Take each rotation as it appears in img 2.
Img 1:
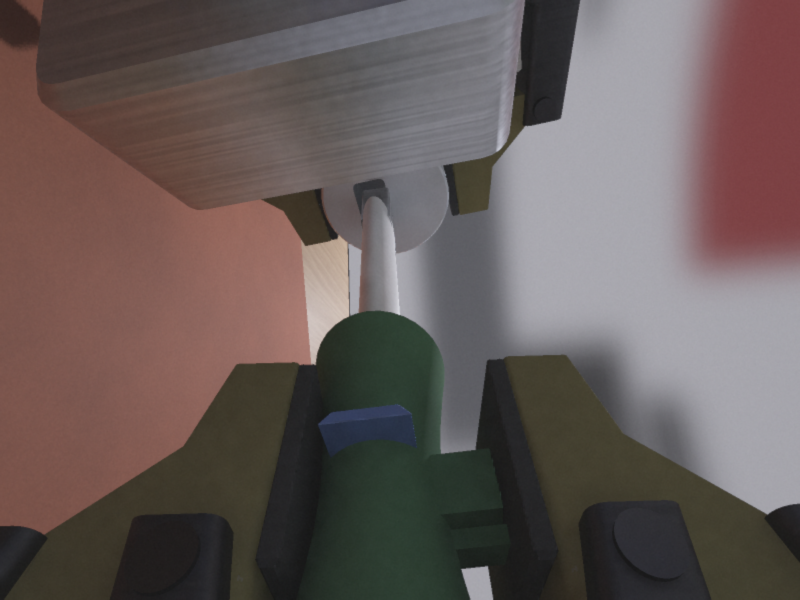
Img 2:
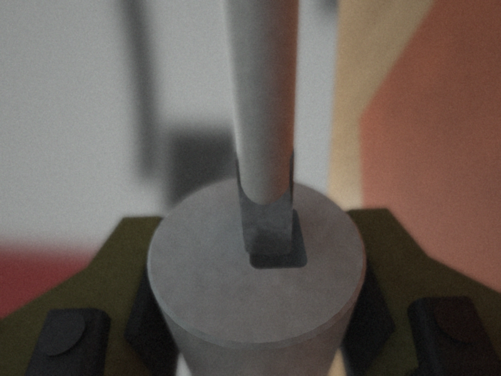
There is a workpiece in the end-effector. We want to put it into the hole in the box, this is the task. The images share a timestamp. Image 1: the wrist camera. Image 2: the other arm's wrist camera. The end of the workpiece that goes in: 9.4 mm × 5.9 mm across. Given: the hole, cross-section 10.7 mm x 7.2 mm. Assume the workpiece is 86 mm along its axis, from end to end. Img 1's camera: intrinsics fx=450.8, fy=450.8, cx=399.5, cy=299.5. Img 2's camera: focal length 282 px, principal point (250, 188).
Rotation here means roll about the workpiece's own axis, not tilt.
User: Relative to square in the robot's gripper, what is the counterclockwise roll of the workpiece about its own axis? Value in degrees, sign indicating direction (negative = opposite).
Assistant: 6

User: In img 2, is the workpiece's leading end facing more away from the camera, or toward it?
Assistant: Away

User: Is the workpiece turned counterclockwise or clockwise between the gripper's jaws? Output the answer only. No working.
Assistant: Counterclockwise

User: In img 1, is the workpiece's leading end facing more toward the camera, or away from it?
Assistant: Away
